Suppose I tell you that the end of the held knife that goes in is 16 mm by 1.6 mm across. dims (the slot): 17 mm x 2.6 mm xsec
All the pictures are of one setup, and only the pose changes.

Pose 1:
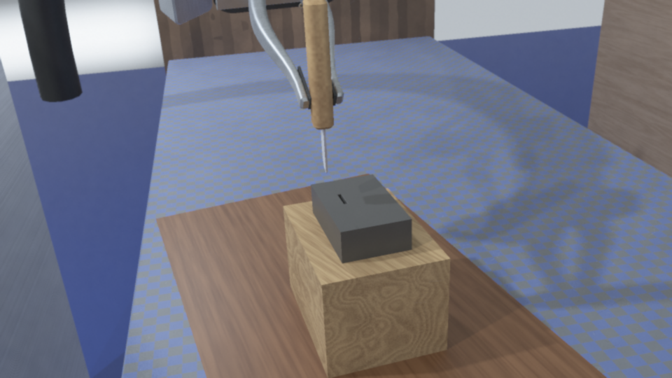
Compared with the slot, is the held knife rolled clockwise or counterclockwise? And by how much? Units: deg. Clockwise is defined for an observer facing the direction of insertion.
7.8° clockwise
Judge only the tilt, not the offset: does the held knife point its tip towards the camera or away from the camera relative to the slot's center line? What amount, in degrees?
0.3° away
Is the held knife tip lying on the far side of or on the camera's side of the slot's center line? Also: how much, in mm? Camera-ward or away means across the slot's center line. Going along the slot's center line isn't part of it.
6 mm to the camera's side
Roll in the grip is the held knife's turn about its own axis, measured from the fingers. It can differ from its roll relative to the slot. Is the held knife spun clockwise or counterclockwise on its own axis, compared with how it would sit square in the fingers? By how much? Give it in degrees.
7.8° clockwise
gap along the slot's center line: 27 mm

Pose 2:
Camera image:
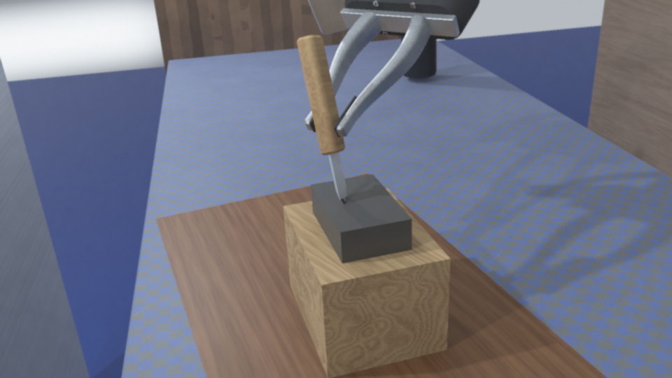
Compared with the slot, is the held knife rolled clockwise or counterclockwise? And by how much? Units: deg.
38.0° clockwise
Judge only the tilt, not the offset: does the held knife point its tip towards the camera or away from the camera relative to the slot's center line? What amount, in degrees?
18.2° towards
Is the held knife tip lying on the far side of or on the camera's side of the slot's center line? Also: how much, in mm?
2 mm to the camera's side
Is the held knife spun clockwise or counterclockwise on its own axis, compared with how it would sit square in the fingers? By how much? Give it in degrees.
11.6° counterclockwise
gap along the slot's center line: 2 mm

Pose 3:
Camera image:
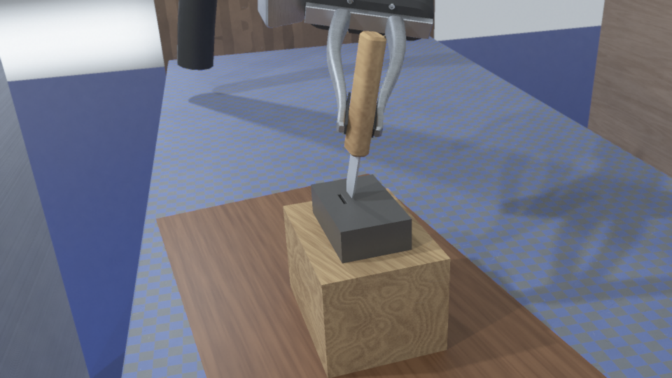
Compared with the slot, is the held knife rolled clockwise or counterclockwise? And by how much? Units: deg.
1.6° counterclockwise
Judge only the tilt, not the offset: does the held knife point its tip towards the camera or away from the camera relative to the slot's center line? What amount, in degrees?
0.4° towards
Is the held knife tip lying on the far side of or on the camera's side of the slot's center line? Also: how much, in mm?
1 mm to the far side
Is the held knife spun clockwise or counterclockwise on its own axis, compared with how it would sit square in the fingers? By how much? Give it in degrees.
19.5° counterclockwise
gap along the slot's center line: 2 mm

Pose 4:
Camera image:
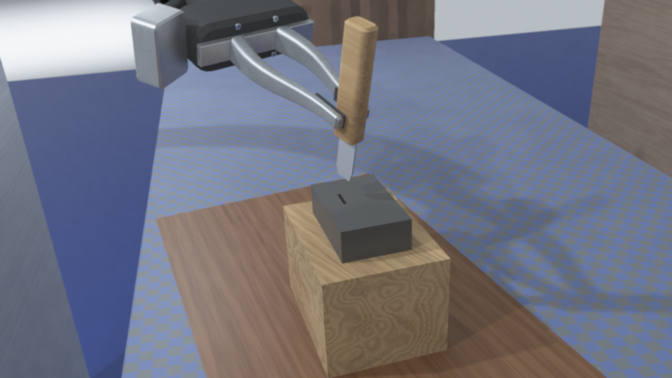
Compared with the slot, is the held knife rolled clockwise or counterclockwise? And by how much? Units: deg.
27.1° counterclockwise
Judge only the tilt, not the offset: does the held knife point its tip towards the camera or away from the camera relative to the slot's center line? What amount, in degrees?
11.5° away
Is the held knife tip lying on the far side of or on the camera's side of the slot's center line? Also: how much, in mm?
0 mm
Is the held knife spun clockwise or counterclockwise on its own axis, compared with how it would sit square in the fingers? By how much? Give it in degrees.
5.6° counterclockwise
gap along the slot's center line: 17 mm

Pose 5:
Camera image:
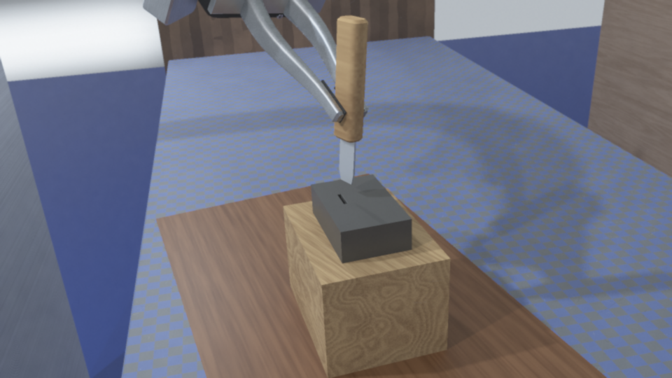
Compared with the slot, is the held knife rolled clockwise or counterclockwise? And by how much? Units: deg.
22.6° counterclockwise
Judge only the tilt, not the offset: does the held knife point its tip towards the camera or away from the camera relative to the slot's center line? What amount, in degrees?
1.2° towards
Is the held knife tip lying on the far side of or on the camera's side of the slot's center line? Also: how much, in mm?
5 mm to the far side
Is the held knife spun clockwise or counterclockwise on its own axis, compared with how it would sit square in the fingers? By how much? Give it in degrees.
1.6° clockwise
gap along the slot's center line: 11 mm

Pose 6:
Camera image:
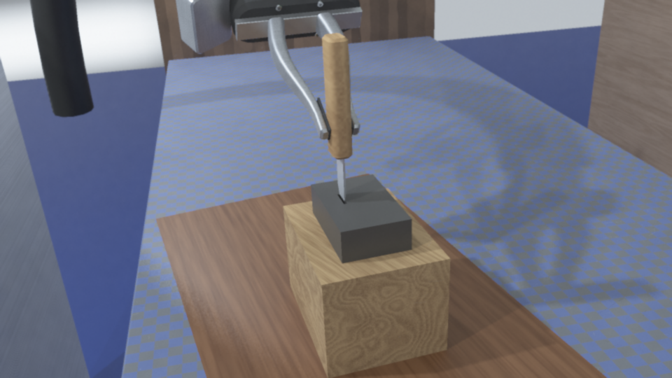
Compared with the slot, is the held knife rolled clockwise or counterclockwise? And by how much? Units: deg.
0.0°
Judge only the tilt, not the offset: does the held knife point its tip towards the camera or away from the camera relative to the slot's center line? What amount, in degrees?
0.0°
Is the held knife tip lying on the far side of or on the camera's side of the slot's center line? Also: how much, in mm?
0 mm
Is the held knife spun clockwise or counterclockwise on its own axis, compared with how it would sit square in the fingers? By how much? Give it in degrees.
0.0°
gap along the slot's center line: 1 mm

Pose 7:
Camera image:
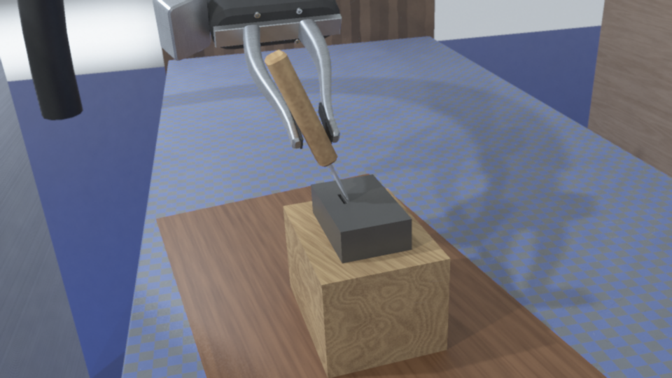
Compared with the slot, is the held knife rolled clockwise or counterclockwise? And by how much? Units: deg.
0.0°
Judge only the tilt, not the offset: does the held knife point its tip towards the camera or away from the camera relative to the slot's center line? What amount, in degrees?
4.0° away
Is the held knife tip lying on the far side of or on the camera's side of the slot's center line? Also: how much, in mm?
0 mm
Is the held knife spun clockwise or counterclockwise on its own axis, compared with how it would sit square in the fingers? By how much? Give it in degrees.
0.4° clockwise
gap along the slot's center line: 1 mm

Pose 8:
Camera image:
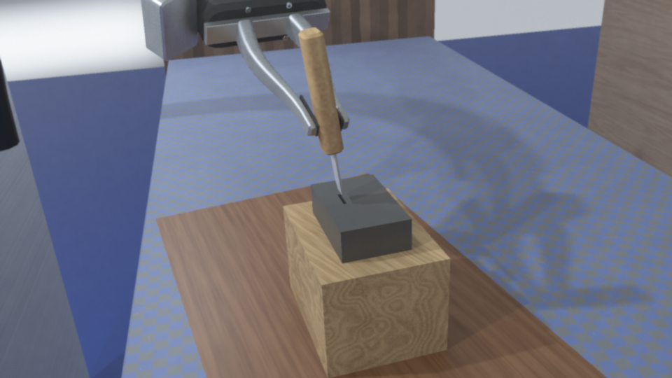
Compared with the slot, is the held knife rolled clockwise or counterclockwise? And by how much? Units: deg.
2.4° clockwise
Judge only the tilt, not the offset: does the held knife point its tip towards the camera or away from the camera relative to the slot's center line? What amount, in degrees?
2.2° away
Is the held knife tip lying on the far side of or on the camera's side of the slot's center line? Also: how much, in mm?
4 mm to the camera's side
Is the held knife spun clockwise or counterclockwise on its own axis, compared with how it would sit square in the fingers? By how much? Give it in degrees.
11.6° clockwise
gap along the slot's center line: 8 mm
